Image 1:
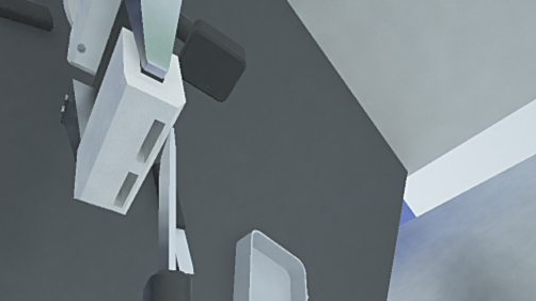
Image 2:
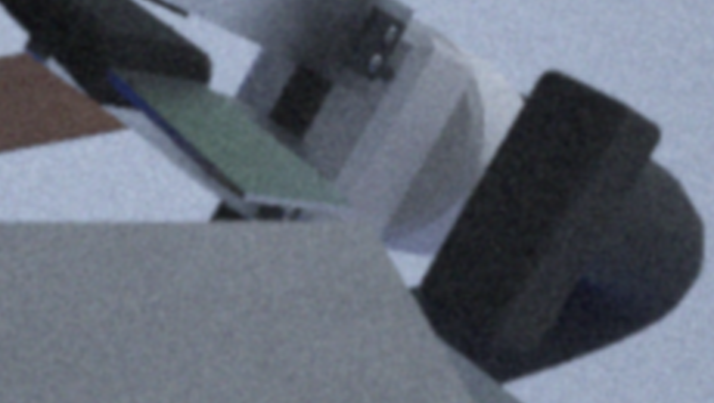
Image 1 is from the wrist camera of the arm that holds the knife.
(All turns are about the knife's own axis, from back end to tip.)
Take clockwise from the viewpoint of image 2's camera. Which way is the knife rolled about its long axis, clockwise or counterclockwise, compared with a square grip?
counterclockwise
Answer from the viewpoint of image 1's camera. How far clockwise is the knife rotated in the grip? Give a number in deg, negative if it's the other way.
14
